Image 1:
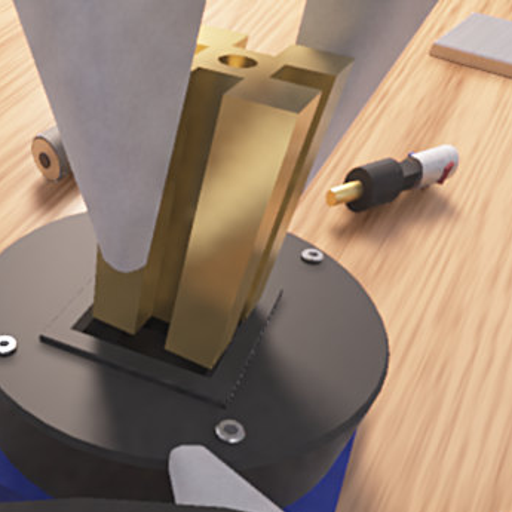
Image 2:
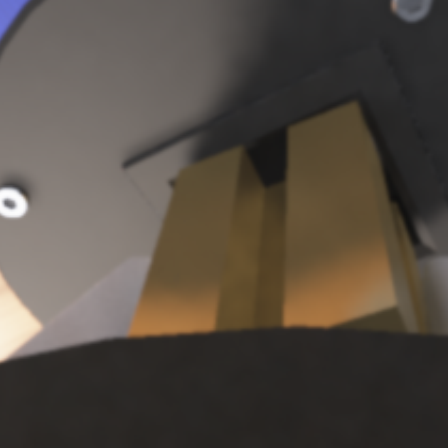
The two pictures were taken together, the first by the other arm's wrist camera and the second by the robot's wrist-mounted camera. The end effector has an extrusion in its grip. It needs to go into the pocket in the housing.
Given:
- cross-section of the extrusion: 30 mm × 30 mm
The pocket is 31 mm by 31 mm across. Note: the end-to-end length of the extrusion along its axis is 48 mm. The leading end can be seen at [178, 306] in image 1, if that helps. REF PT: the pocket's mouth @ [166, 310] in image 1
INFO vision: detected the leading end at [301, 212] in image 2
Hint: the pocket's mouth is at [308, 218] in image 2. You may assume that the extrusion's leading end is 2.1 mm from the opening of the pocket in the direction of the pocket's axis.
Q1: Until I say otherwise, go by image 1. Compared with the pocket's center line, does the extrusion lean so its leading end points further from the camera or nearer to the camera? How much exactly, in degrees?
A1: further, 1 deg
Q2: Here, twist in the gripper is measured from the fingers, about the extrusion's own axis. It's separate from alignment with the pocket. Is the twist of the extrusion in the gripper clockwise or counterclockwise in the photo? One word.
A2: counterclockwise
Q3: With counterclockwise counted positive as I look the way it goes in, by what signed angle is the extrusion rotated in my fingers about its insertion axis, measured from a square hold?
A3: 22°
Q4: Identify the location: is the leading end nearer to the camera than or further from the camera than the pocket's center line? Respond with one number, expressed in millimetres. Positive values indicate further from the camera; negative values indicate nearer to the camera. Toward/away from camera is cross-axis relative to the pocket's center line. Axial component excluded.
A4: -1
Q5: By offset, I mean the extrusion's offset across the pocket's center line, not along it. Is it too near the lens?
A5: Yes
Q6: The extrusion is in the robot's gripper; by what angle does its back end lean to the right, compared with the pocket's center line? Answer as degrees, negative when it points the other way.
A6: +3
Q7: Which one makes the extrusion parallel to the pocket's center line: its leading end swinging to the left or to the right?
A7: right
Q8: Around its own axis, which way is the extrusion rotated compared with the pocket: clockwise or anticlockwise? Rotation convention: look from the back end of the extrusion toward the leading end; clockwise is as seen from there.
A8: clockwise
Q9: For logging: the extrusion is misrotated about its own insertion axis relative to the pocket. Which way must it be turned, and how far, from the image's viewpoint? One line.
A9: counterclockwise 4 degrees
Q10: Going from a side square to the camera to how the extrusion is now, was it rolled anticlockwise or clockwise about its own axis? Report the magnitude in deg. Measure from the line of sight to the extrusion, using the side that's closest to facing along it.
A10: clockwise, 18 deg
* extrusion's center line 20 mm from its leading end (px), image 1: [197, 227]
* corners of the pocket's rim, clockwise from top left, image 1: [135, 262], [248, 295], [205, 370], [80, 326]
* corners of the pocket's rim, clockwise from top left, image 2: [182, 185], [354, 104], [424, 248], [271, 309]
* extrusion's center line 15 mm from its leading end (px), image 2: [302, 265]
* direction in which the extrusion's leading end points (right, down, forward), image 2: [0.00, -0.57, 0.82]
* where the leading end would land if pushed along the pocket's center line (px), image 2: [301, 205]
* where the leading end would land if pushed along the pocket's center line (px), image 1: [177, 314]
